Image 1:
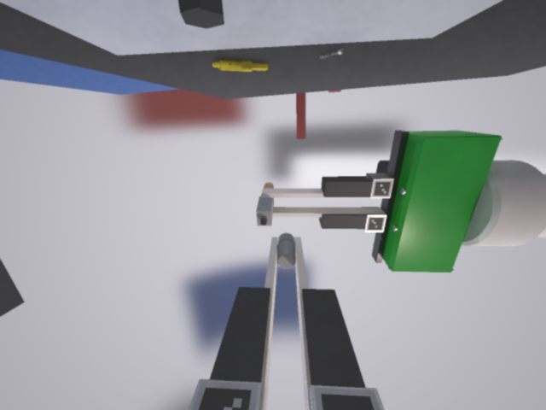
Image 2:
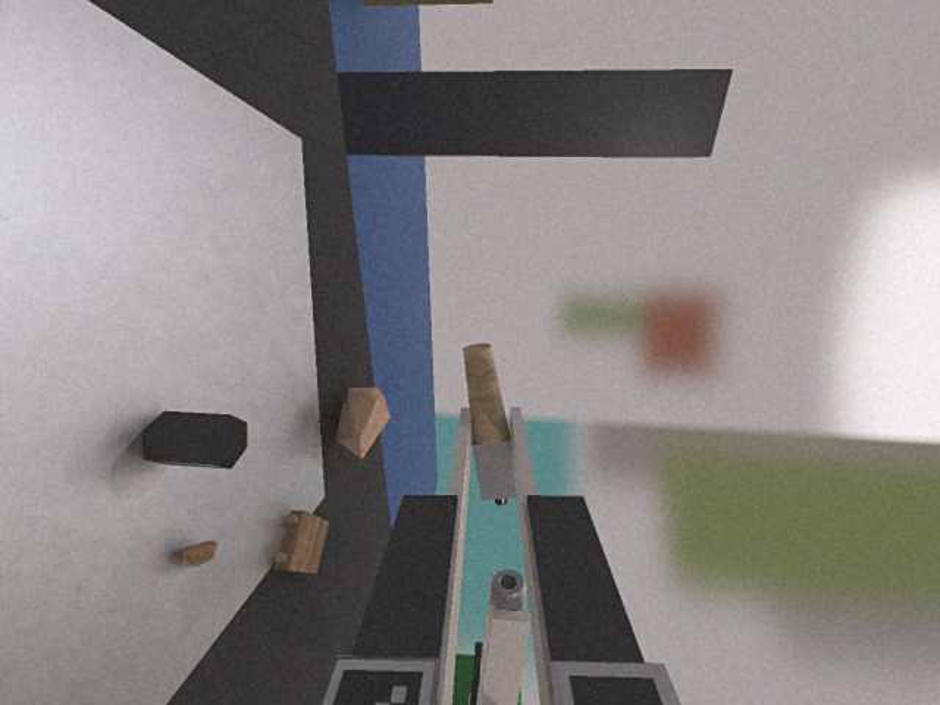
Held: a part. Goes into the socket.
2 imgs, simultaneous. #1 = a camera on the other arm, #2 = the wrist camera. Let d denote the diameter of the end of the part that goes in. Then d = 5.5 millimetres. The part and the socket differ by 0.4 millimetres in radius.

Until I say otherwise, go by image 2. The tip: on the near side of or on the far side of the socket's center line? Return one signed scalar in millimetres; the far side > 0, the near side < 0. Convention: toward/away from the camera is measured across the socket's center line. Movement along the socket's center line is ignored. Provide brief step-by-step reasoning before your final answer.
Image 2: tip at [501, 501], socket at [508, 581]
Image 1: tip at [263, 222], socket at [286, 239]
Let g be the gap along the axis, d the offset away from image 2's camera, and s the offset to the right in image 2
s ≈ -0.7 mm
In image 2 it looks 28.4 mm out along the axis: 0.67 g + 0.74 d = 28.4
In image 1 it looks -18.6 mm across the axis (right is positive): -1.0 d - 0.01 s = -18.6
Solving: g = 21.8 mm, d = 18.6 mm
Final answer: 18.6

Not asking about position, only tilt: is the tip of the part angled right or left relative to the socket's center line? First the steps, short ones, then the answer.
Tip at [501, 501]
50 mm back along its center line: [483, 390]
If it were straight, that would be at [494, 389]
The difference has a component of 10.3 px left
At about 2.65 px/mm, that's 10.3 / 2.65 = 3.9 mm
Its rear end leans asin(3.9 / 50) = 4° that way, so its tip points right
Final answer: right
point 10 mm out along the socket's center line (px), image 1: [286, 232]
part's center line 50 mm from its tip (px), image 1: [267, 194]
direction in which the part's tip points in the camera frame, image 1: [-0.05, 0.51, -0.86]
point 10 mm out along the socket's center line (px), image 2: [507, 560]
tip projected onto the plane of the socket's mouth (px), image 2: [504, 544]
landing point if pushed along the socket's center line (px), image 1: [260, 238]

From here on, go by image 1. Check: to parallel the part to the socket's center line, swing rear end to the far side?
yes

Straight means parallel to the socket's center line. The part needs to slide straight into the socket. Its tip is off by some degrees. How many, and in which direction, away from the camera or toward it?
4 degrees, away from the camera.

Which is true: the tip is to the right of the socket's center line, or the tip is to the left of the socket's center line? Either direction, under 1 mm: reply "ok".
left

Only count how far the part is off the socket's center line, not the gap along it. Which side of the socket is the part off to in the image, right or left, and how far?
Left, 18.5 mm
